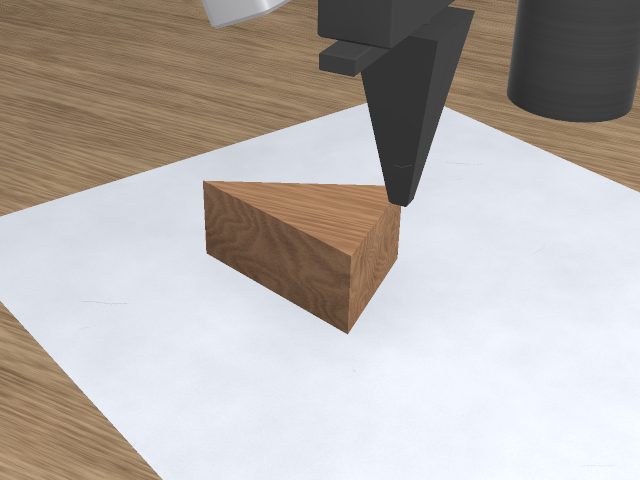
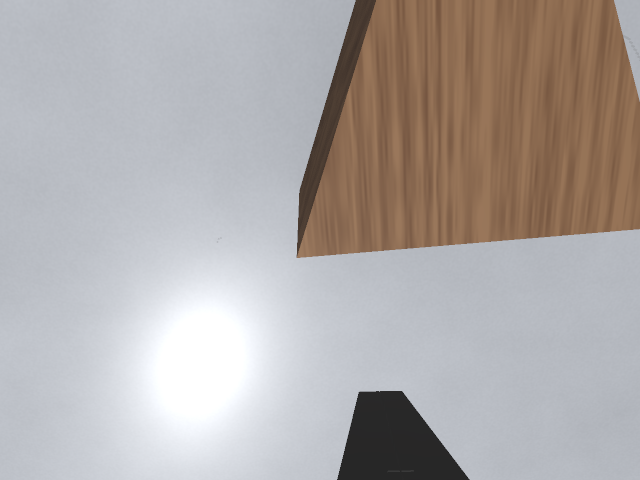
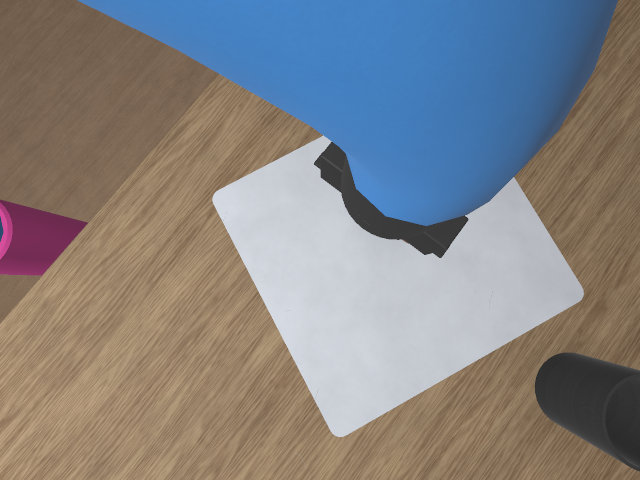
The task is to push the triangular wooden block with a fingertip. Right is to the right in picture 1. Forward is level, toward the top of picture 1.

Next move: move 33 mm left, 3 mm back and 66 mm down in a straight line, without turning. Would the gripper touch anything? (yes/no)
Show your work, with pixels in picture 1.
Path of the gripper's tip: (401, 202) to (315, 340)
Height above the table: 61 mm to -4 mm
After 29 mm, a finger hits the triangular wooden block at (352, 253).
Answer: yes
